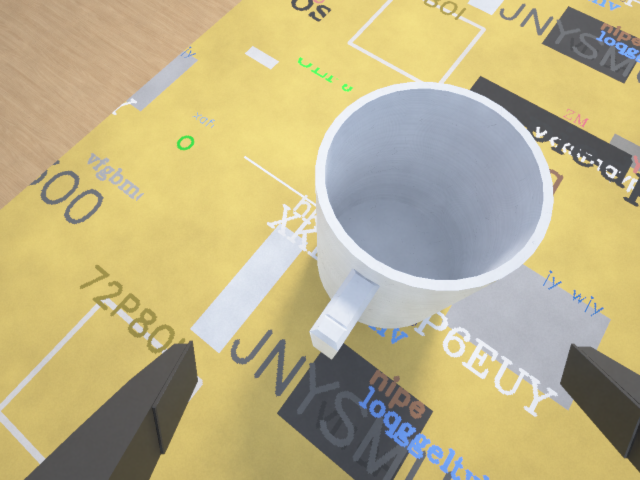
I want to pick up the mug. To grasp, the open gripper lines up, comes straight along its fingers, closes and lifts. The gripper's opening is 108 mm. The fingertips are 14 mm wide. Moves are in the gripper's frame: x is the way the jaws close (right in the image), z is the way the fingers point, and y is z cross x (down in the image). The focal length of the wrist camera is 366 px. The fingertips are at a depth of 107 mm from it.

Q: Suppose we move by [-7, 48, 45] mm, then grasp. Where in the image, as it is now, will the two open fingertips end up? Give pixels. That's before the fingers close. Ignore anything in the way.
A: [223, 383] and [462, 385]

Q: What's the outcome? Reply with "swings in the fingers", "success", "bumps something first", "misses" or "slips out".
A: misses

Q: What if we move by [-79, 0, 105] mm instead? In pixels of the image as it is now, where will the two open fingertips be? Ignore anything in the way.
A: [116, 239] and [308, 240]

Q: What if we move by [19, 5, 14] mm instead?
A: [269, 346] and [592, 349]

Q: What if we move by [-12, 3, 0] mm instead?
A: [156, 370] and [521, 373]

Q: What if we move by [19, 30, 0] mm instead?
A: [264, 439] and [602, 442]

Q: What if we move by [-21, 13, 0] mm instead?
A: [130, 395] and [486, 398]

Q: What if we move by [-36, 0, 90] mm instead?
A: [183, 248] and [388, 250]
